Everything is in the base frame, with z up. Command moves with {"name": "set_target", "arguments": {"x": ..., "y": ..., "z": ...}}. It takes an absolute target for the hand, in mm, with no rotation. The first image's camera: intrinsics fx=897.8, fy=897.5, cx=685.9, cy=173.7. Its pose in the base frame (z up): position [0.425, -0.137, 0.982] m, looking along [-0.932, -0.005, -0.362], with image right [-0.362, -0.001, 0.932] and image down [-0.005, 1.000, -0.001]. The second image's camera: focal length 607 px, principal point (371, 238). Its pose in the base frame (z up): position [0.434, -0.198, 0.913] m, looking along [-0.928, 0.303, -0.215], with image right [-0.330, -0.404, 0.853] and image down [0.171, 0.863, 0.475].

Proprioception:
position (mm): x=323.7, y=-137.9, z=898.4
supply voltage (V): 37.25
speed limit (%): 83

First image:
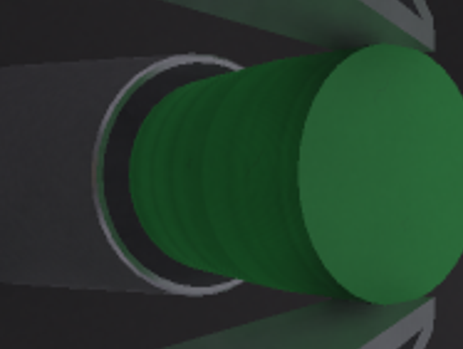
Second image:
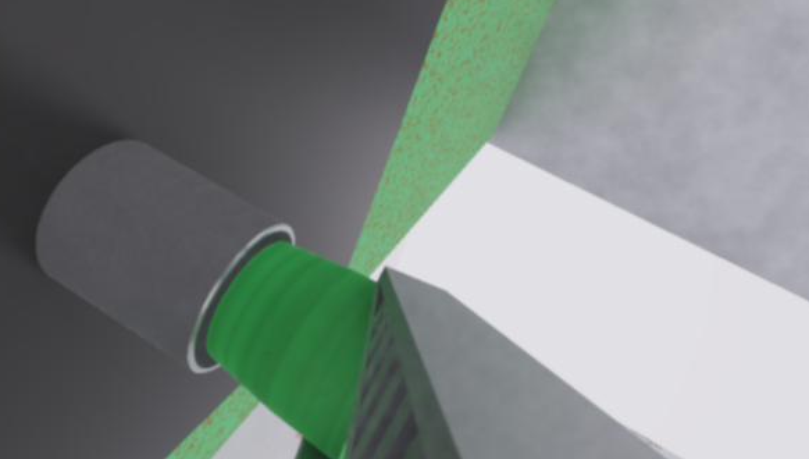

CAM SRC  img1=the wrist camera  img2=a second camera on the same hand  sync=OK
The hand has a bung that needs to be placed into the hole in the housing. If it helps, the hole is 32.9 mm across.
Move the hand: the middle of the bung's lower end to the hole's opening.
{"name": "set_target", "arguments": {"x": 324.9, "y": -138.0, "z": 897.7}}
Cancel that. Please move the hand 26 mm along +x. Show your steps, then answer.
Now at x=323.7, y=-137.9, z=898.4
Move by x=26.0, y=0.0, z=0.0
x: 323.7 + 26.0 = 349.7
y: -137.9 + 0.0 = -137.9
z: 898.4 + 0.0 = 898.4
Final answer: {"name": "set_target", "arguments": {"x": 349.7, "y": -137.9, "z": 898.4}}
